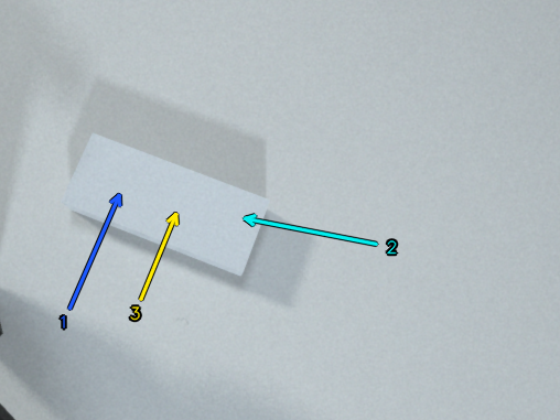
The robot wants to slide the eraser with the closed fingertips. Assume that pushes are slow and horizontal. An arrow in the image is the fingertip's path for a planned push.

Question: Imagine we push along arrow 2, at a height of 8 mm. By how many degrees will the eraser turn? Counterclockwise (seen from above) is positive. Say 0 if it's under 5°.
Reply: 0
